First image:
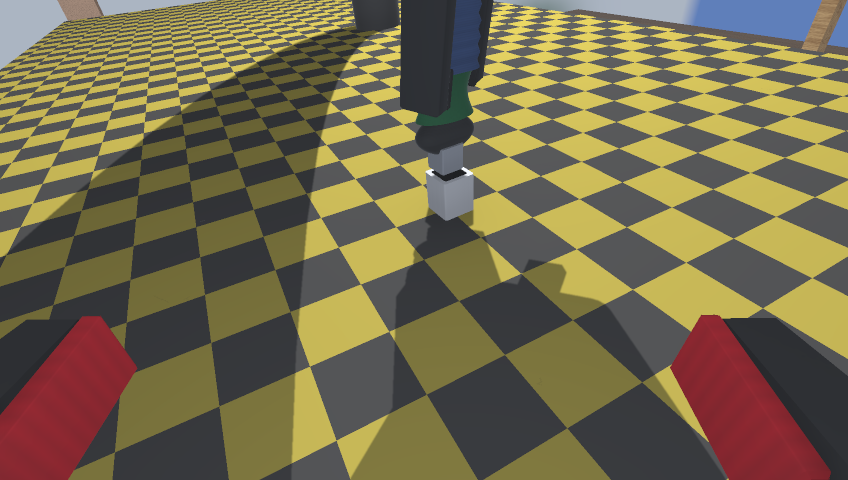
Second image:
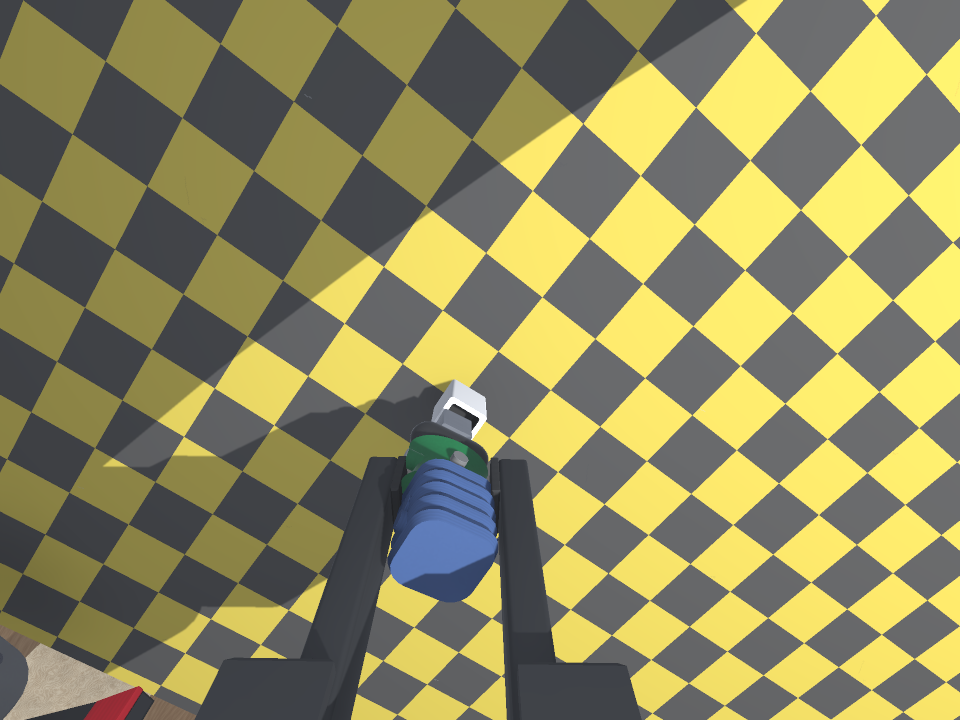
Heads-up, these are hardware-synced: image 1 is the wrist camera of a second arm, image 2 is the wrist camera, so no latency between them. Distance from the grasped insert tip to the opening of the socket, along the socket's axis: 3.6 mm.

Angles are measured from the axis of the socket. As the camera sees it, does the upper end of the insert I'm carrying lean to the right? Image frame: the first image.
Yes

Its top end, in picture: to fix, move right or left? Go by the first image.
left

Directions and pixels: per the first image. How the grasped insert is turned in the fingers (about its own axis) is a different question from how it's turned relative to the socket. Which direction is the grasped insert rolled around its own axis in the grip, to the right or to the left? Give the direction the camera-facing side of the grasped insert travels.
Left

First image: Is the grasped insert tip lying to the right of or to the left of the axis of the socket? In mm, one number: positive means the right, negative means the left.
-1.4

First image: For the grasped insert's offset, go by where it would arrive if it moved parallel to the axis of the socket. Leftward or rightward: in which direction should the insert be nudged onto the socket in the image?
Rightward

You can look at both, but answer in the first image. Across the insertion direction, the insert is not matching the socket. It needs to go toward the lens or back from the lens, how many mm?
Back from the lens, 2.0 mm.

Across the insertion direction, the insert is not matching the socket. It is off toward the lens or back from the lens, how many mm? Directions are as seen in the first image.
Toward the lens, 2.0 mm.
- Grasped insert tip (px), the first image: (445, 167)
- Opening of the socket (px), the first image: (449, 172)
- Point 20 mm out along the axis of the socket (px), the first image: (447, 129)
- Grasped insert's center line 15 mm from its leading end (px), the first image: (445, 134)
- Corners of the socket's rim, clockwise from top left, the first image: (431, 171), (452, 164), (467, 173), (445, 181)
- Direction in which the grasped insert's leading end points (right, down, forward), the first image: [0.04, 0.80, 0.60]
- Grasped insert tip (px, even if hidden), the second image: (451, 426)
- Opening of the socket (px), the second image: (458, 423)
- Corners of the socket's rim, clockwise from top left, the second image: (453, 403), (479, 419), (462, 442), (437, 427)
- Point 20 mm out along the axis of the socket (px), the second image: (456, 450)
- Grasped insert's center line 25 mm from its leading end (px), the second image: (448, 464)
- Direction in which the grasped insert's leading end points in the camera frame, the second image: [-0.03, -0.34, 0.94]
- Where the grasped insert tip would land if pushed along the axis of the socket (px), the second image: (451, 422)
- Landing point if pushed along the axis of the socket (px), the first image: (445, 174)
